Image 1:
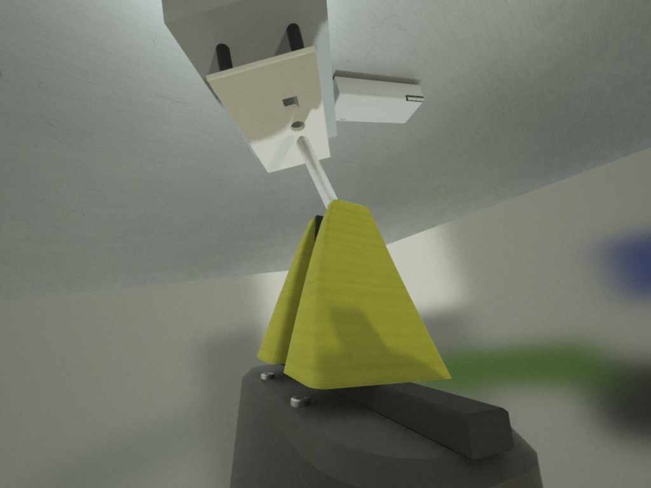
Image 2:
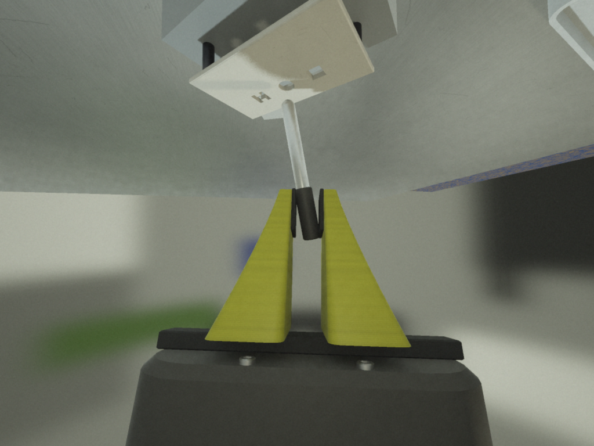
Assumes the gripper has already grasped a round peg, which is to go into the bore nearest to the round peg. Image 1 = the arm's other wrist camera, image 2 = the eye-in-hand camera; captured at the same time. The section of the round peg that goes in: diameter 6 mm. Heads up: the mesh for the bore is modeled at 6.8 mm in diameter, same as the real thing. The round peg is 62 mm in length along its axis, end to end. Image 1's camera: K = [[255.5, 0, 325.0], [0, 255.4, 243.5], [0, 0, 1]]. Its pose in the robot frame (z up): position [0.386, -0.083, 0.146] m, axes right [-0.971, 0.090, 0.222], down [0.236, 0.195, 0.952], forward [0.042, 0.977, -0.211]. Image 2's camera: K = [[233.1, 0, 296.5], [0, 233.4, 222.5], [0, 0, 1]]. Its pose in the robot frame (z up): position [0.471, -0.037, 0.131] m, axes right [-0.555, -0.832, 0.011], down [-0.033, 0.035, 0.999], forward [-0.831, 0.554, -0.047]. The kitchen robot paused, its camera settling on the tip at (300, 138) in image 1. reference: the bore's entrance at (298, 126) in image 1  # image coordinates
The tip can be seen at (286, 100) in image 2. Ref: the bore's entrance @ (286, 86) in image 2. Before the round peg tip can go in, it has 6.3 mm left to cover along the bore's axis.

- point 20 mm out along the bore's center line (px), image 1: (306, 164)
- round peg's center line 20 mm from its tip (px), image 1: (317, 172)
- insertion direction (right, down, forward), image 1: [-0.22, -0.95, 0.21]
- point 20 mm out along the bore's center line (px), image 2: (286, 131)
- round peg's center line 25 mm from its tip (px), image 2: (297, 157)
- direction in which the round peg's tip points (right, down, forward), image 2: [-0.18, -0.98, -0.06]
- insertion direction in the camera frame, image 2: [-0.01, -1.00, 0.05]
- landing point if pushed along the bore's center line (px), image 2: (286, 86)
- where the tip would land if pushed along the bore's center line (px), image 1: (297, 126)
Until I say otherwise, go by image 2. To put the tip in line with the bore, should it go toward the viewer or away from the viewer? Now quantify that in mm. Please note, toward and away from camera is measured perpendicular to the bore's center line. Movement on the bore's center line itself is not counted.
0 mm
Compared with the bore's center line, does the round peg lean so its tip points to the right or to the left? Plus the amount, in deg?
10 deg left
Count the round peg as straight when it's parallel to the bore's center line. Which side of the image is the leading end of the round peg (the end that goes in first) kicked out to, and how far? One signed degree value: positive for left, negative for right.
10°
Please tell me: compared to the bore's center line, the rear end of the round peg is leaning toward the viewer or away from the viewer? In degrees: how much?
6 deg away
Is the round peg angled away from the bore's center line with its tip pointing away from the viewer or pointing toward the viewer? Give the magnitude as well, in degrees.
6 deg toward
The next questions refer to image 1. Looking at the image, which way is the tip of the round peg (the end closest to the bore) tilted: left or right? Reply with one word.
left
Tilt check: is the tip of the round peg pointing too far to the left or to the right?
left
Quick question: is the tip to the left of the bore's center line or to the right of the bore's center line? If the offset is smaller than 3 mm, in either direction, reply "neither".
neither
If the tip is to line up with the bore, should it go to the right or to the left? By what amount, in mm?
0 mm
